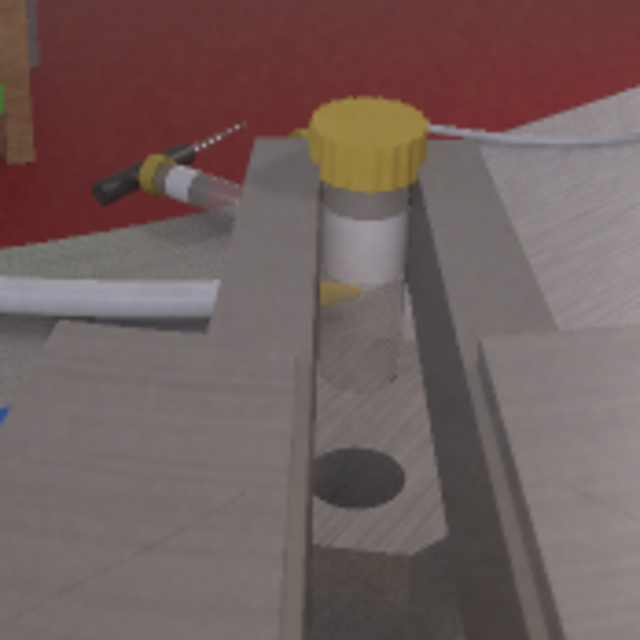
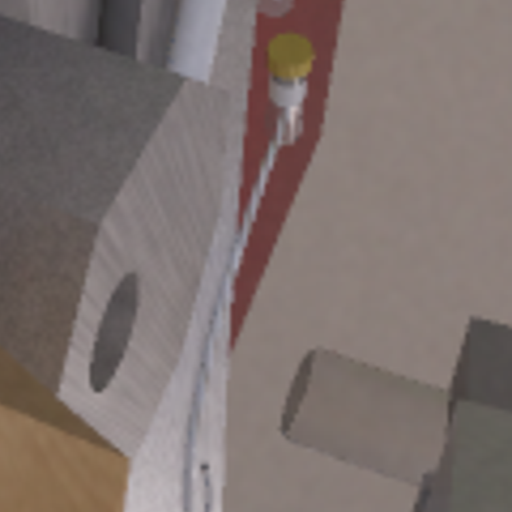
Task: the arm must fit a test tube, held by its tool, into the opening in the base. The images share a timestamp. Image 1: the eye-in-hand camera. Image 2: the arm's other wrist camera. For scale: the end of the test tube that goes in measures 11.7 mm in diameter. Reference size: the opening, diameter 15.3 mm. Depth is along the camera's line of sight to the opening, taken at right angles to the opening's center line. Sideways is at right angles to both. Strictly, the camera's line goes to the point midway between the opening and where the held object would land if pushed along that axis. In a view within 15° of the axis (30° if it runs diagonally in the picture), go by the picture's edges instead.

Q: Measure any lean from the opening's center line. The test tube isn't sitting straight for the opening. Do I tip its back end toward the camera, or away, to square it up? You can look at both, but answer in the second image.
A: Away
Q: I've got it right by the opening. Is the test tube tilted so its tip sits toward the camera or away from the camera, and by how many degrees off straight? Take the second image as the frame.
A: Tip away from the camera, 6°
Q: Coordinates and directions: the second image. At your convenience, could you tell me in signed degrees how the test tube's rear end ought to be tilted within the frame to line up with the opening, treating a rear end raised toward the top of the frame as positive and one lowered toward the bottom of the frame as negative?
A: +3°
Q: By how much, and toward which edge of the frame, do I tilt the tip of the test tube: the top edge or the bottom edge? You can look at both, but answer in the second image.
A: 3° toward the bottom edge
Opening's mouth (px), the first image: (355, 477)
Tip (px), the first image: (358, 369)
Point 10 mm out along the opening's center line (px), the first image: (357, 431)
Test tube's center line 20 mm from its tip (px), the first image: (363, 261)
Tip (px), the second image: (297, 392)
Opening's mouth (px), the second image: (115, 332)
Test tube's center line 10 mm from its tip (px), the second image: (380, 421)
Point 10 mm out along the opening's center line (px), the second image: (195, 360)
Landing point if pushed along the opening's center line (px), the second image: (115, 331)
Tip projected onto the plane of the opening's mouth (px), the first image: (355, 476)
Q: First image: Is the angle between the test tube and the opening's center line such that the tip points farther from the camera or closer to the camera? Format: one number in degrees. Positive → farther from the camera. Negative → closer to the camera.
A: 6
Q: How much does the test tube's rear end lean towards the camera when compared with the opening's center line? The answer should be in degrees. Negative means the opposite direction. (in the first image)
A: 6
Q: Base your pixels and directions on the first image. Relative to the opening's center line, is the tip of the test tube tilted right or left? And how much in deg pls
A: 1 deg left
